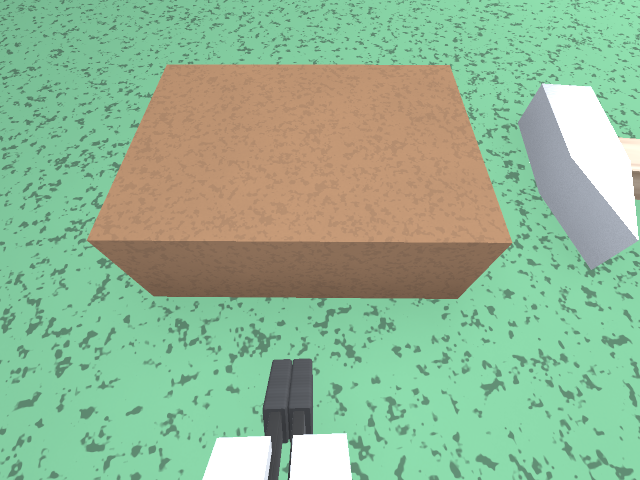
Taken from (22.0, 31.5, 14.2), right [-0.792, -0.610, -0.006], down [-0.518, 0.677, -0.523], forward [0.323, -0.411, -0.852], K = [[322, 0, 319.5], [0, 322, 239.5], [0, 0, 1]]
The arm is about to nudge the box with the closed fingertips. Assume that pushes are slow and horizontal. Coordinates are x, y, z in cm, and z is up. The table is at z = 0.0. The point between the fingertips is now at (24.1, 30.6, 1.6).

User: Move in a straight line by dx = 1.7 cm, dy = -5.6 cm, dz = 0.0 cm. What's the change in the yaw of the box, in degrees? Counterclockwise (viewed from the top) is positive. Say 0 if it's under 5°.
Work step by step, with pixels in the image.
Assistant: The push goes from (293, 374) to (344, 246).
In the image, it goes mostly up.
The center of mass is at (306, 177). Projected to the push's height, it's at (307, 190).
The push's line passes right of the center of mass.
Pushing up, right of the center of mass, turns it counterclockwise.
Answer: 11

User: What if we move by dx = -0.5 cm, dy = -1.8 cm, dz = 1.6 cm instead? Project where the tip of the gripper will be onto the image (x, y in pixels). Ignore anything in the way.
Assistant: (334, 329)

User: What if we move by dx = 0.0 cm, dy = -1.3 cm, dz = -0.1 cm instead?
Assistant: (315, 345)
